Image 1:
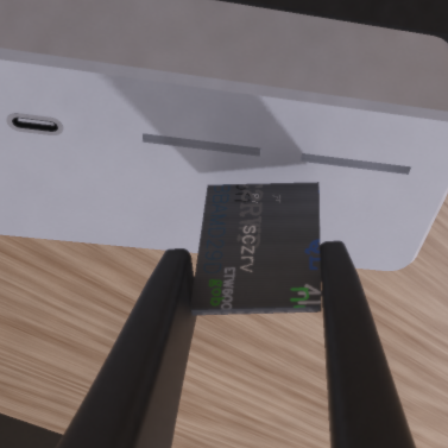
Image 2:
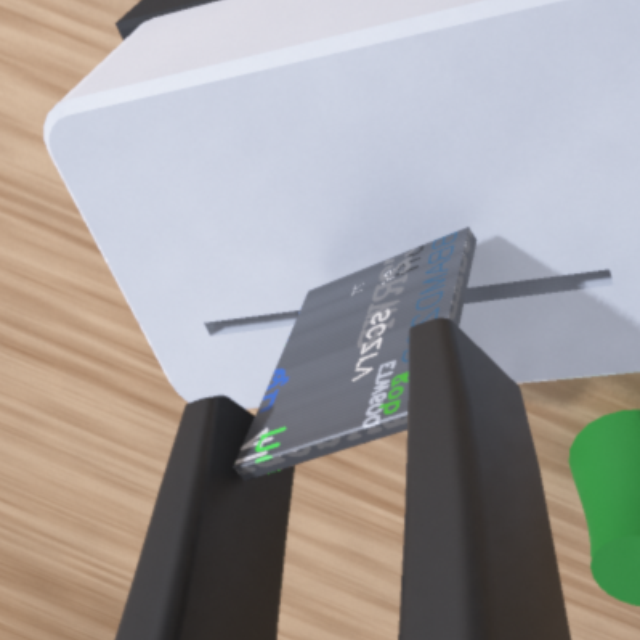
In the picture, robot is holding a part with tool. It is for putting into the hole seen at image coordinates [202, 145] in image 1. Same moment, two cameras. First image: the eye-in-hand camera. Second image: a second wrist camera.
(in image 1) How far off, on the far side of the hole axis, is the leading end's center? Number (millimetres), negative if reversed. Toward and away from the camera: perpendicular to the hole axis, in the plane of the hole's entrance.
+9

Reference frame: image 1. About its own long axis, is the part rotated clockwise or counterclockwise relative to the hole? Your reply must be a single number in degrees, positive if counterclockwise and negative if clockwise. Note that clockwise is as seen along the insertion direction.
+13

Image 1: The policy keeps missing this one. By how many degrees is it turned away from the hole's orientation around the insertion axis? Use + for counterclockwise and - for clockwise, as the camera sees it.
13°

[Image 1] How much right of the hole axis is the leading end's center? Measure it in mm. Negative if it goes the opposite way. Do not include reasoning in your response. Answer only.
+13
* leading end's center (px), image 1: (263, 186)
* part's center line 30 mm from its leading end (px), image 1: (256, 302)
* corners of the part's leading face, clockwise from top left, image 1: (207, 184), (319, 181), (319, 188), (208, 190)
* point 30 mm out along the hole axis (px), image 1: (189, 260)
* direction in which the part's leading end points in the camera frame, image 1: [-0.02, -0.71, 0.70]
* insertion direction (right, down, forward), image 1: [-0.05, -0.71, 0.70]
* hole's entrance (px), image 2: (514, 289)
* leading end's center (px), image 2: (389, 265)
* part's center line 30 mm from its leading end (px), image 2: (335, 432)
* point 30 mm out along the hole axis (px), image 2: (482, 463)
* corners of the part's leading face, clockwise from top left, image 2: (308, 289), (468, 225), (477, 238), (317, 301)
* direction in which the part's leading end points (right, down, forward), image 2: [0.21, -0.52, 0.83]
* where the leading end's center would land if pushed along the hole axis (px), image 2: (393, 255)
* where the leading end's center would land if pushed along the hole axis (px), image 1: (263, 178)
